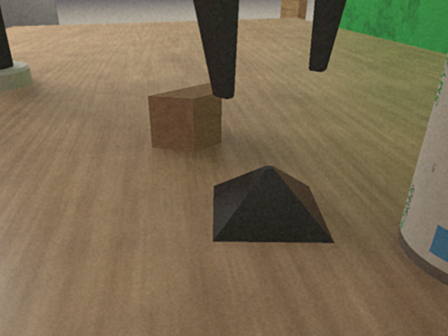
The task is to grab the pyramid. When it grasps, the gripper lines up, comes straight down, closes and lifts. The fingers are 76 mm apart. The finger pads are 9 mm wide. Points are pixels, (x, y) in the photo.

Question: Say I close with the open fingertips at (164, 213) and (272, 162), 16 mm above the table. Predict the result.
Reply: It slips out as the fingers close.
